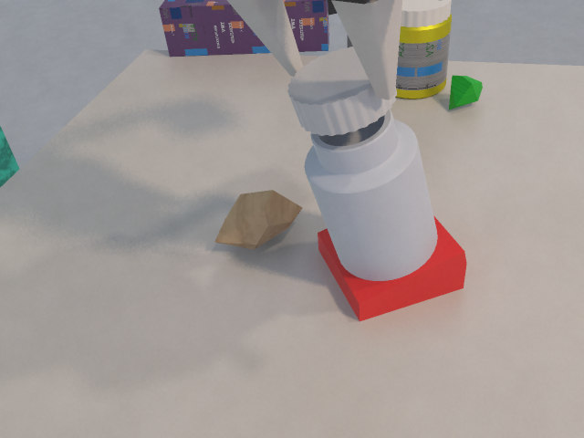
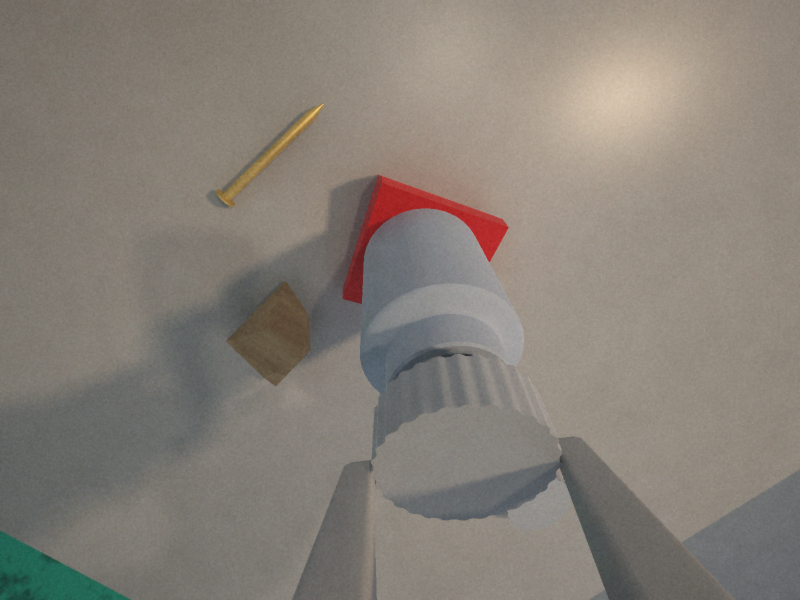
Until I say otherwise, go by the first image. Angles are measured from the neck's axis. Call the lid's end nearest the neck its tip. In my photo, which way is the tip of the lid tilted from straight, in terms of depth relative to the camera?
Toward the camera
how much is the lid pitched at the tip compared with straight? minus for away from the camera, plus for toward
+3°
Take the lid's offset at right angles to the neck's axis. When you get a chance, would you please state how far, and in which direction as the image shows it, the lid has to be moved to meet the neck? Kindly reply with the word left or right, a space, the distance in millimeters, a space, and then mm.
left 0.9 mm
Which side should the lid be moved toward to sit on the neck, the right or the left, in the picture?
left
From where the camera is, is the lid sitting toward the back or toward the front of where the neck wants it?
back
